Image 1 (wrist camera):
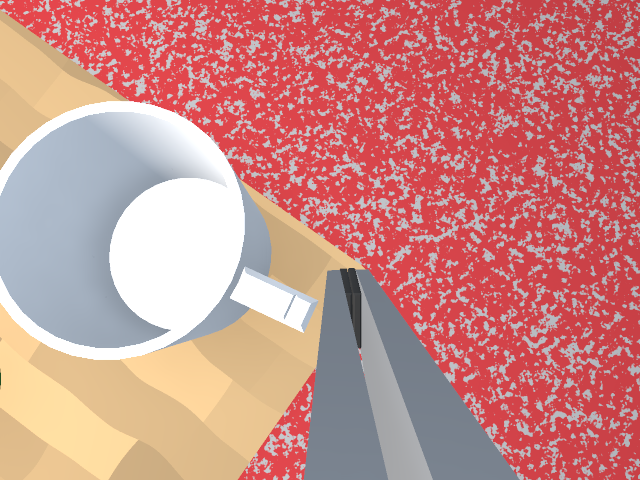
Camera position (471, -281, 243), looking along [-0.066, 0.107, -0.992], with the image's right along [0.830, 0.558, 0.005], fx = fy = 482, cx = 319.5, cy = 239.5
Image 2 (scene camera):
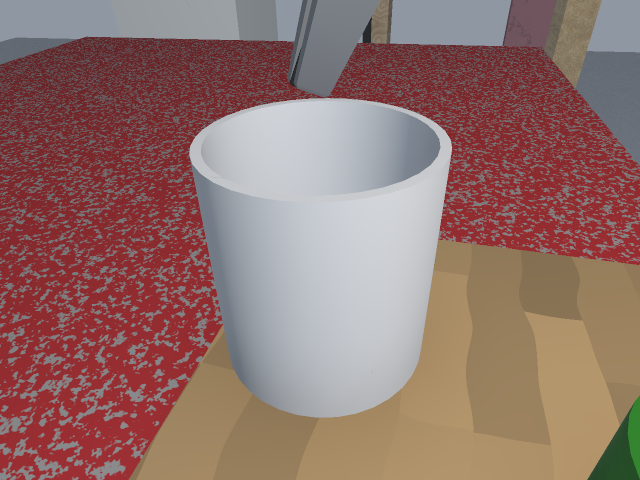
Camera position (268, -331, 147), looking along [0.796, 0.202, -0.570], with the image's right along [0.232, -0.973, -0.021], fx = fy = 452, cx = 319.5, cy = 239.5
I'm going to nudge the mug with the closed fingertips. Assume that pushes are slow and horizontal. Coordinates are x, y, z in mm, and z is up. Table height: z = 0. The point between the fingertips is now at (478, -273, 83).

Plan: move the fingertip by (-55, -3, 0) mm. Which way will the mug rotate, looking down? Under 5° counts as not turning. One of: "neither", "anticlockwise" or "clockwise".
anticlockwise

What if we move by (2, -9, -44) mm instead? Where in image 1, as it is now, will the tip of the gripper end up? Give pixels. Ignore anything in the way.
(332, 315)

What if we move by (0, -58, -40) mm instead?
(262, 415)
